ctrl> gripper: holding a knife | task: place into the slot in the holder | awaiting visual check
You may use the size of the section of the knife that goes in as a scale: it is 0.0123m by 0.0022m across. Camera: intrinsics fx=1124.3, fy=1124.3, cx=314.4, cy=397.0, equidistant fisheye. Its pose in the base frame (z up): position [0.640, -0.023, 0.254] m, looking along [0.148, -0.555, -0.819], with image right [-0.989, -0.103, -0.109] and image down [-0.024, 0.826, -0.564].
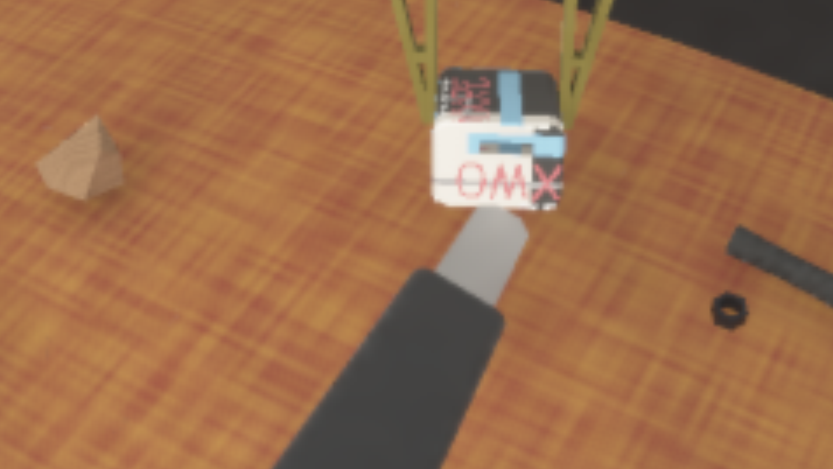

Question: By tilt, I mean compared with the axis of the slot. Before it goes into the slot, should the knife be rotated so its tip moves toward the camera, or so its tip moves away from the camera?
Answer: It should be rotated so its tip moves toward the camera.
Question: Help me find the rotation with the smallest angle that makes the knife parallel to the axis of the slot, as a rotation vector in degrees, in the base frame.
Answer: [-10, -3, 10]
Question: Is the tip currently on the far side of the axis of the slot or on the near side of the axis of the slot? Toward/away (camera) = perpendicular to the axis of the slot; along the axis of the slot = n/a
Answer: Far side
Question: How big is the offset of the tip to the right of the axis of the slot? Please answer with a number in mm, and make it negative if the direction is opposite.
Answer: -0.4
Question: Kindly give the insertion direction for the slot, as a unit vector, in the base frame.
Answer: [0.00, -0.94, -0.33]
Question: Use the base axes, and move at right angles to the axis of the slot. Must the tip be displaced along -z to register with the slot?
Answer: No
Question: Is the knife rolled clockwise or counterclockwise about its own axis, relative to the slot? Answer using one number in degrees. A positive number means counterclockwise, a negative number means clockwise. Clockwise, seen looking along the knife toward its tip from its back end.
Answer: -26.1
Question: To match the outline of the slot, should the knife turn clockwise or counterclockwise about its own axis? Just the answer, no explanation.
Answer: Counterclockwise
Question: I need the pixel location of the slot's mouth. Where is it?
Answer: [506, 148]
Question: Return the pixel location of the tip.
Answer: [507, 213]
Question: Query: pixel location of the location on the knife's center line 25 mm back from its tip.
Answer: [486, 249]
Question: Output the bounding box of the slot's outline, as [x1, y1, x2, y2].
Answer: [478, 141, 534, 155]
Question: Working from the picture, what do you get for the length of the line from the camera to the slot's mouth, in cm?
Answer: 27.0 cm
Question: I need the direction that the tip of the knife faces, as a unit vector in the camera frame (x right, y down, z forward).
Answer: [0.32, -0.43, 0.84]
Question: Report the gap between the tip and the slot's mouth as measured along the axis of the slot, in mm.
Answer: 27.2 mm
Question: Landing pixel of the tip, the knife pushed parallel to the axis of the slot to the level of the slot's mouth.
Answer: [505, 162]
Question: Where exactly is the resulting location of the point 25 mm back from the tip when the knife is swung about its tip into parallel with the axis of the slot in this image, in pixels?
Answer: [508, 270]
